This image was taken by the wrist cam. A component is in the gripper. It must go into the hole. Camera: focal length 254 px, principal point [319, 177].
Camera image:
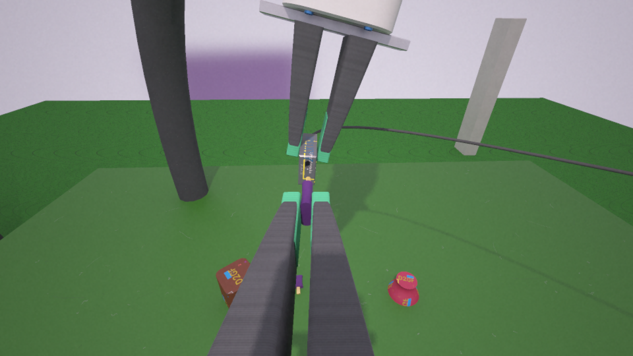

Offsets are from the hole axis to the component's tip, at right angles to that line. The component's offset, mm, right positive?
1.1 mm

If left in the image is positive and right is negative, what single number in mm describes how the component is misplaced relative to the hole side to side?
-1.1 mm

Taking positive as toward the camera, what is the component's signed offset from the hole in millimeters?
+2.1 mm

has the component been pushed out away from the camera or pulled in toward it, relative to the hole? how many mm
pulled in toward the camera, 2.1 mm
